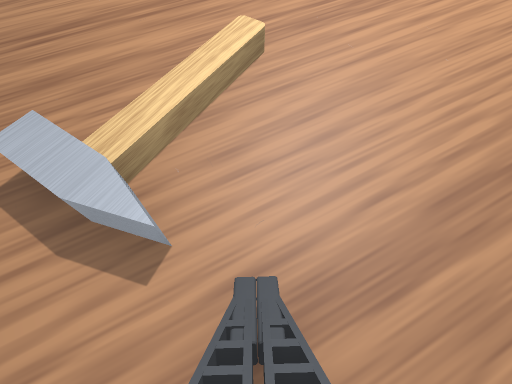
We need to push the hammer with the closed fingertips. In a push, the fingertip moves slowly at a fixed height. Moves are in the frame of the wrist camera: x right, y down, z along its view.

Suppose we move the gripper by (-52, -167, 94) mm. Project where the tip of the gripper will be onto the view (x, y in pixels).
(192, 42)

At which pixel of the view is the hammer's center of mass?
(89, 165)

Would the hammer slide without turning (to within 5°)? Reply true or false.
false

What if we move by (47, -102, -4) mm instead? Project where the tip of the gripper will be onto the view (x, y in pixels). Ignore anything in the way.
(360, 64)
